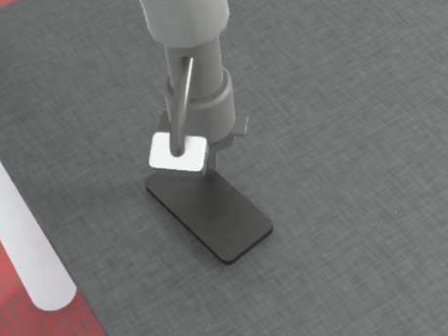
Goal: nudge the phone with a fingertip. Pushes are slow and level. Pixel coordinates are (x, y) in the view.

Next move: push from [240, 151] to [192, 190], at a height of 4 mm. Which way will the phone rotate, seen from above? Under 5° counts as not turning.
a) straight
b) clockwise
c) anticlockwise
c
